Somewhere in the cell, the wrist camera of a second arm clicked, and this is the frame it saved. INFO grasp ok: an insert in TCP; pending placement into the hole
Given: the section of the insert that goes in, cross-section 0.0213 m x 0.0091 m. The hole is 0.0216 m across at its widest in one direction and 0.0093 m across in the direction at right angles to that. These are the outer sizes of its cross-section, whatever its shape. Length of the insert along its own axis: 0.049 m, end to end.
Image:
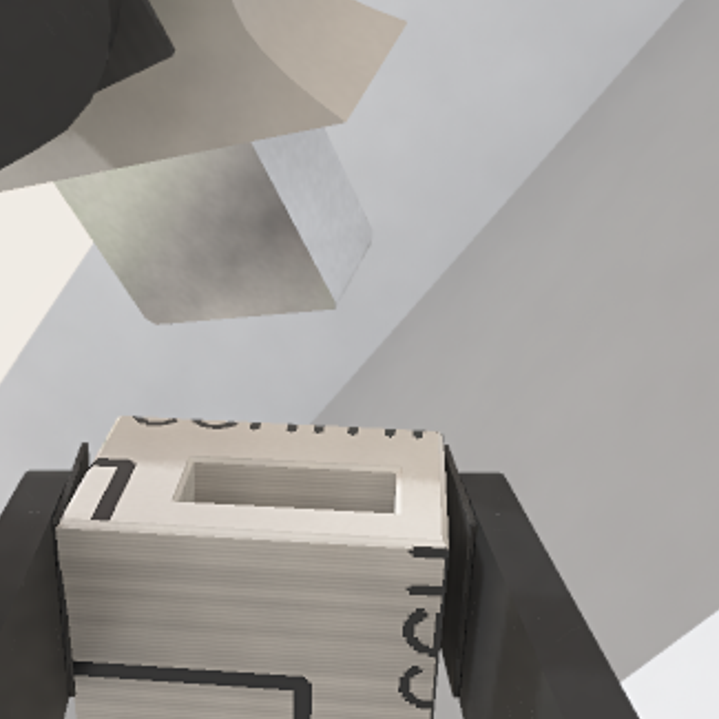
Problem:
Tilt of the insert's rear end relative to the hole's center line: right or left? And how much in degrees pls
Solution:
26.0° left
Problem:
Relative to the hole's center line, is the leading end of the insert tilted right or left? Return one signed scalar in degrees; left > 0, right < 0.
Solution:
-26.0
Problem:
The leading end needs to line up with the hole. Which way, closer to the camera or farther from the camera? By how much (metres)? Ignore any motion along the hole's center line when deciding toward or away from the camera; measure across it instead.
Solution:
0.0014 m farther
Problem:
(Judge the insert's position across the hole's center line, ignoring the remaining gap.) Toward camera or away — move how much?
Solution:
1.4 mm away from the camera.
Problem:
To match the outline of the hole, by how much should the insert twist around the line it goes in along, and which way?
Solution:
Anticlockwise, 23.5°.
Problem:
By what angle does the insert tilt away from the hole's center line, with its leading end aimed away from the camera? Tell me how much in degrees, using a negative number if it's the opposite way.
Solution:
15.6
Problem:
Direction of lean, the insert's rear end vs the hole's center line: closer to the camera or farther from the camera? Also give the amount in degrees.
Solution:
15.6° closer
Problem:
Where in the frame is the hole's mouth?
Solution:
(290, 483)
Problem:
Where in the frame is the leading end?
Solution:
(259, 285)
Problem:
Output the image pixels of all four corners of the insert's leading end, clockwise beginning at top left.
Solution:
(195, 265), (371, 243), (335, 309), (156, 324)
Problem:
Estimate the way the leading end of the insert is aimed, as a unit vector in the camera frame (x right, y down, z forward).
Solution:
[0.43, 0.63, 0.64]
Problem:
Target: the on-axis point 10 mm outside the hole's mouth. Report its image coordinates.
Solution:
(291, 392)
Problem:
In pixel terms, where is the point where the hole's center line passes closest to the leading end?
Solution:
(292, 280)
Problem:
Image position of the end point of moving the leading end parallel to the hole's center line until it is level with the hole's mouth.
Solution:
(260, 489)
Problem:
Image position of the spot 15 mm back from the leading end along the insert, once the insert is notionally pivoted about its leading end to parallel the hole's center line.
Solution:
(259, 113)
